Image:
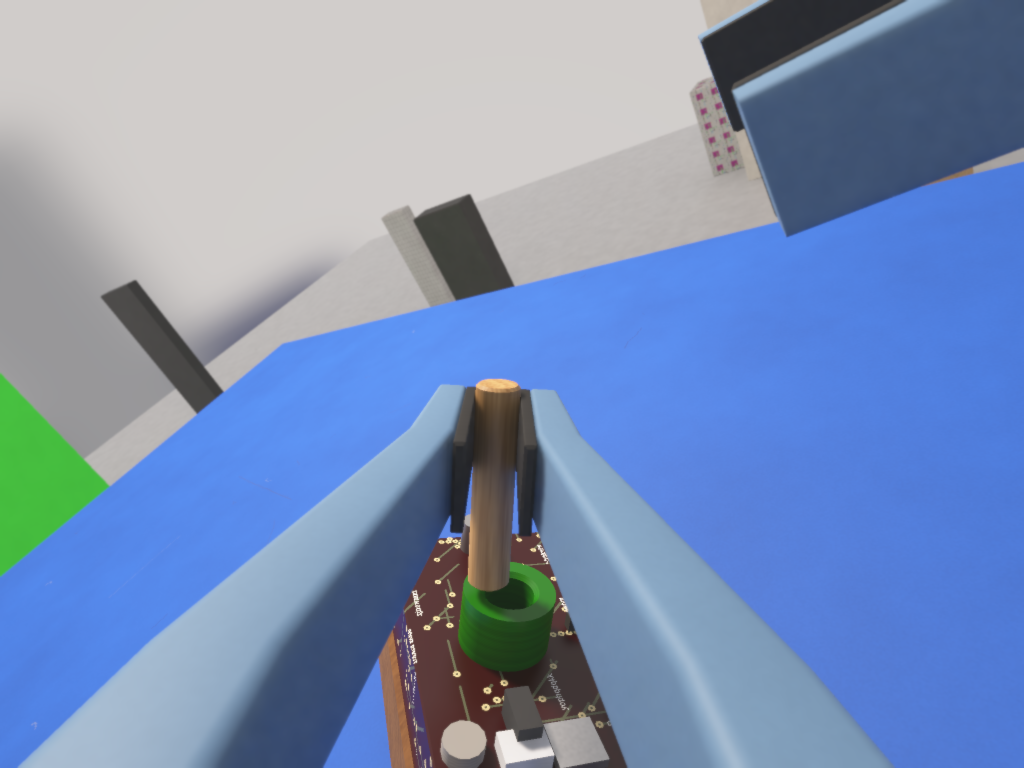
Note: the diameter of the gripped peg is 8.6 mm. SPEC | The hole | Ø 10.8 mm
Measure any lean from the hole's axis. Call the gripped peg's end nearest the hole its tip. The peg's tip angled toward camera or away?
toward
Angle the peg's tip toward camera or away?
away
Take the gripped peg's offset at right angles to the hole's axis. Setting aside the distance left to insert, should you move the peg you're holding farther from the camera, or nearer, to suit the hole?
Farther
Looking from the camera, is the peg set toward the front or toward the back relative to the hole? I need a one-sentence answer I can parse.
It is set toward the front.
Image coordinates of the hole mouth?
[509, 589]
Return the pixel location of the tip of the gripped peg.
[488, 581]
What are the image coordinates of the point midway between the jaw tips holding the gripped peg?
[496, 423]
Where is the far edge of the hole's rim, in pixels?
[511, 574]
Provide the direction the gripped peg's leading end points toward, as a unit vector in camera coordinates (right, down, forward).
[-0.06, 0.97, 0.25]
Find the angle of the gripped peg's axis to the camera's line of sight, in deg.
58.0 degrees
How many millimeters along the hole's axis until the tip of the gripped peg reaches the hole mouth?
2.6 mm
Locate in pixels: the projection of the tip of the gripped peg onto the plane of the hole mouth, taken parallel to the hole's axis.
[487, 591]
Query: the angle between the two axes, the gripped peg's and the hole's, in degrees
5.8 degrees
